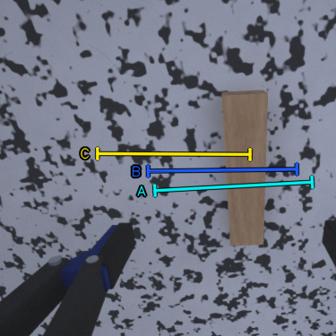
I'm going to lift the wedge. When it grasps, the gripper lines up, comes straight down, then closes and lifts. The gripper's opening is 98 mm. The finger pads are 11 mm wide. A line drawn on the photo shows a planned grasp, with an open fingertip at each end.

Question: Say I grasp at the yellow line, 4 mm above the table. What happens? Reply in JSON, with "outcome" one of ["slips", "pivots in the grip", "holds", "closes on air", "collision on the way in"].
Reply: {"outcome": "collision on the way in"}
